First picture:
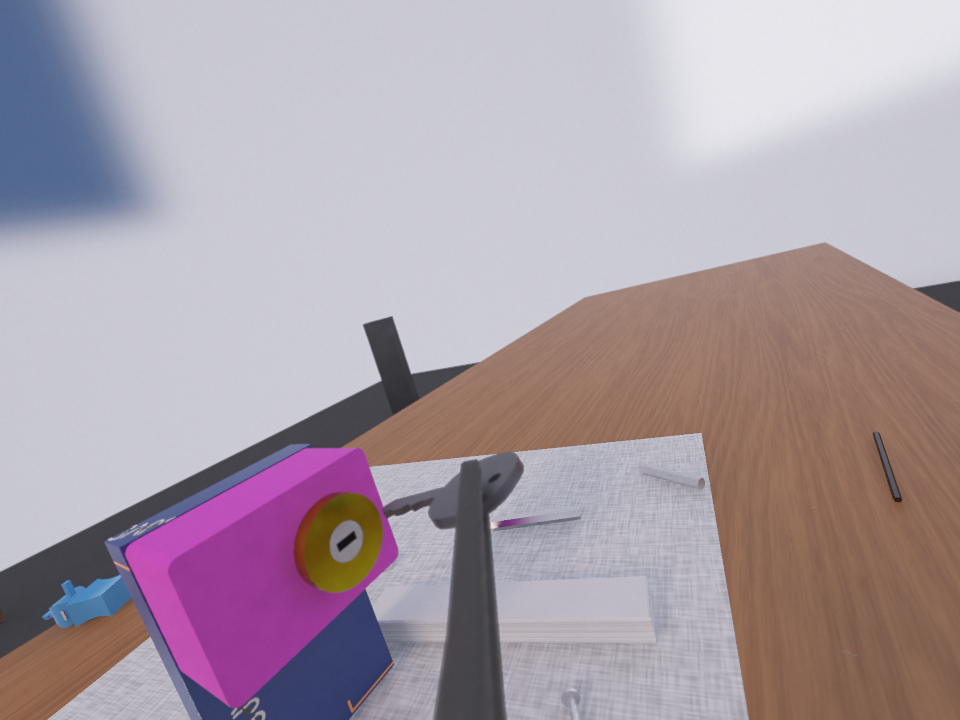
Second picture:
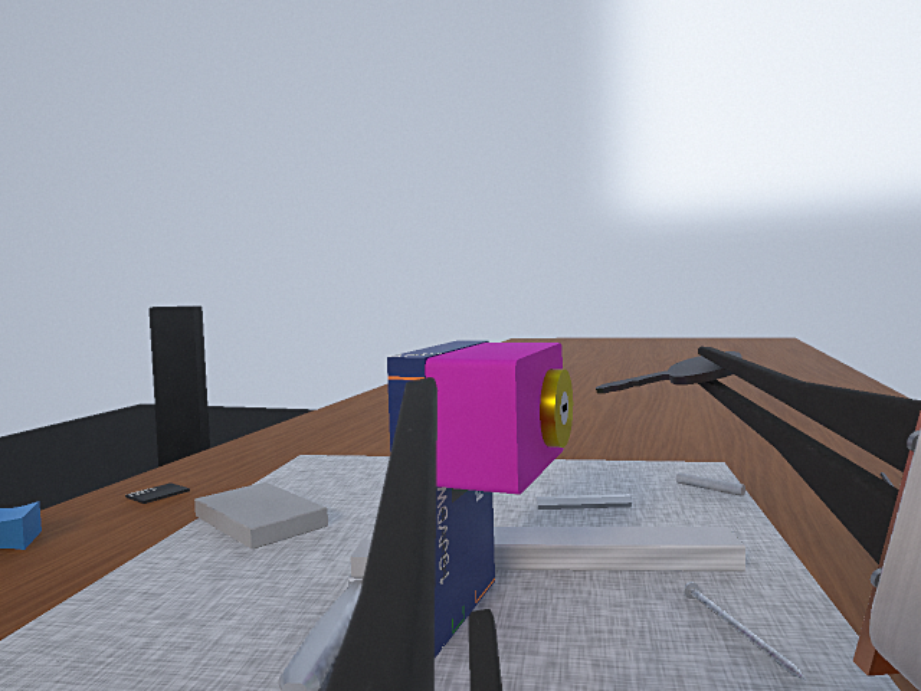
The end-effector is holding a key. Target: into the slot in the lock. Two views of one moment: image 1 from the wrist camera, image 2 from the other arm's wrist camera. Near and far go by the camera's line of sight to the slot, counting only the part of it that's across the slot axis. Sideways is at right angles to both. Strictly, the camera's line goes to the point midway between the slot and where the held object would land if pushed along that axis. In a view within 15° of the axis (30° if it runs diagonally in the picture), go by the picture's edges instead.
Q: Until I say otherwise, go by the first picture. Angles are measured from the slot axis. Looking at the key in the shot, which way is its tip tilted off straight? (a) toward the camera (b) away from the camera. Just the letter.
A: b
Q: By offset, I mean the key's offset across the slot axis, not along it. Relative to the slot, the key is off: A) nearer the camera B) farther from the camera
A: B
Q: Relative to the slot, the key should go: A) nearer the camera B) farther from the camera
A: A
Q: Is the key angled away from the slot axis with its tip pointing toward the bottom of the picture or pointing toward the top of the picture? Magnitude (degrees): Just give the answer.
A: 11° down
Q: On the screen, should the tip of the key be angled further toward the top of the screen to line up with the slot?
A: Yes
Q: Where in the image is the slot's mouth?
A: (346, 541)
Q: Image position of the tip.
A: (385, 510)
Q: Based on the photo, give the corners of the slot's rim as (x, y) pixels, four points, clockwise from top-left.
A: (336, 544), (354, 530), (357, 538), (339, 552)
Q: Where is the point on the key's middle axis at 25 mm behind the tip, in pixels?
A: (434, 498)
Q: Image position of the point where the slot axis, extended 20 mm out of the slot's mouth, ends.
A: (387, 549)
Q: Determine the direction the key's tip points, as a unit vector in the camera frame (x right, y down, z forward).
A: [-0.72, 0.35, 0.60]
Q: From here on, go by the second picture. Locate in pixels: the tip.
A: (596, 390)
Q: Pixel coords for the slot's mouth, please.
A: (564, 408)
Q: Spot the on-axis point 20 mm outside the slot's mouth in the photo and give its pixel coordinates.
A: (615, 410)
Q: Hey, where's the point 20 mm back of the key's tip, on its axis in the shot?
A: (646, 380)
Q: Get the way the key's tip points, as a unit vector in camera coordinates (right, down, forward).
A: [-0.90, 0.24, 0.36]
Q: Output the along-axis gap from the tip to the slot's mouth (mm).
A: 10.8
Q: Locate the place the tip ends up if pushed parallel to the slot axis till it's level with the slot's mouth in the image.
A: (570, 389)
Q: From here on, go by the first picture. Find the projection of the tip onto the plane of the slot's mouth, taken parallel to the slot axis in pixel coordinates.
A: (364, 508)
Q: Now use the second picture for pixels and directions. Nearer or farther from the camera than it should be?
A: farther
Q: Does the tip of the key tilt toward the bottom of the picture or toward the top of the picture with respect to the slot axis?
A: Down
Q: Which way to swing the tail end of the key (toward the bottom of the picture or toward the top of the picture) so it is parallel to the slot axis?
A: Down
